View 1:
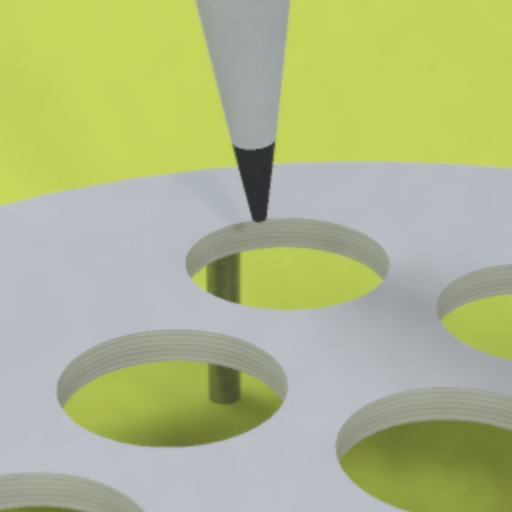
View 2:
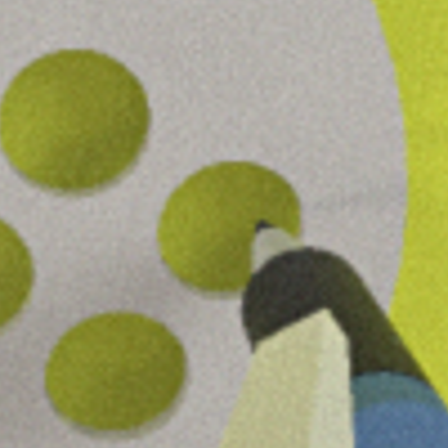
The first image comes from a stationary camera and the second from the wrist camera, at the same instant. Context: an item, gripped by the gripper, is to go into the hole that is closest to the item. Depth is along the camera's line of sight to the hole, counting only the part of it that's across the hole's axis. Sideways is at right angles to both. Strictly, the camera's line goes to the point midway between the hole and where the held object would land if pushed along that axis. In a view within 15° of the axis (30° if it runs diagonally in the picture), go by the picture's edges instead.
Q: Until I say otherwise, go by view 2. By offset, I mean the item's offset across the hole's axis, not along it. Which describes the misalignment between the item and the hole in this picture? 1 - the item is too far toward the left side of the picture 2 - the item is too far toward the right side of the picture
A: 2
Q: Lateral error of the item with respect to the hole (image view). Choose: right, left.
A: Right
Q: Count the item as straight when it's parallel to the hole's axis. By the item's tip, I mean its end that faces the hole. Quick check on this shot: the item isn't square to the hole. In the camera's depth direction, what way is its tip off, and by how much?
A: Away from the camera, 5°
